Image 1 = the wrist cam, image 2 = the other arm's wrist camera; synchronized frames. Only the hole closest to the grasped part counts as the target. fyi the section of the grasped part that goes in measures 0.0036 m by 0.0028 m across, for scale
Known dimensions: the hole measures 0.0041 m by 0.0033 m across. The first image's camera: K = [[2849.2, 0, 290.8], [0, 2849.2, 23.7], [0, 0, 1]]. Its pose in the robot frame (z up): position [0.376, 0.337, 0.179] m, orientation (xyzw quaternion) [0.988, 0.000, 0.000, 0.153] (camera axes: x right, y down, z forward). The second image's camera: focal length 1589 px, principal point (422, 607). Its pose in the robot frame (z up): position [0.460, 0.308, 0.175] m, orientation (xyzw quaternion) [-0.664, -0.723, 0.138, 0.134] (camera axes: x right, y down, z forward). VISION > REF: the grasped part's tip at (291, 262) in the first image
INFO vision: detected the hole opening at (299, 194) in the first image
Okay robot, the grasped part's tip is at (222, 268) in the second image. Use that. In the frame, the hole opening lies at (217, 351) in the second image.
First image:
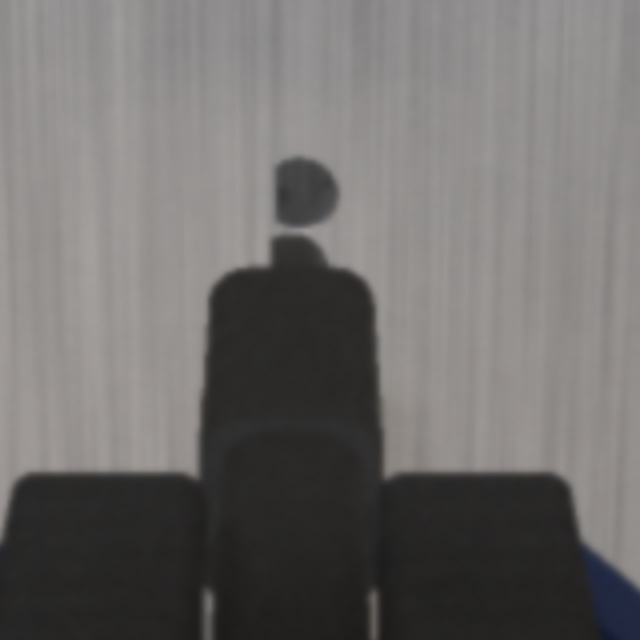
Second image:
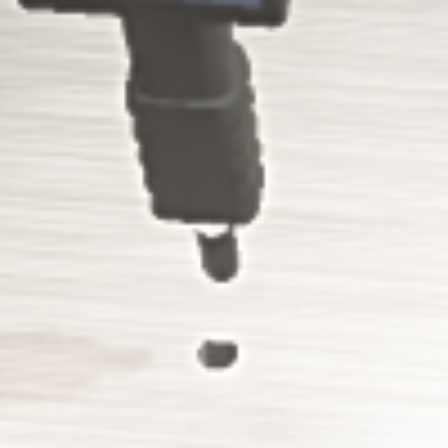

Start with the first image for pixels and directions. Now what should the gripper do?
Move the grasped part 2.0 mm farther from the camera. Then push it straight in.
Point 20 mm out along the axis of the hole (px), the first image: (300, 345)
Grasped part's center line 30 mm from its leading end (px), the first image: (291, 553)
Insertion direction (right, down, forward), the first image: [0.00, -0.30, 0.95]
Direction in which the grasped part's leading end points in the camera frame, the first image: [0.00, -0.30, 0.95]
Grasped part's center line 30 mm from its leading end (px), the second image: (180, 43)
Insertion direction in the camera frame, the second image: [-0.01, 0.38, 0.93]
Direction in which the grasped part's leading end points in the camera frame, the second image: [-0.01, 0.38, 0.93]
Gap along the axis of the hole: 14.4 mm
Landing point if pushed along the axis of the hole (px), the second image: (237, 349)
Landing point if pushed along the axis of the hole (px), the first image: (291, 160)
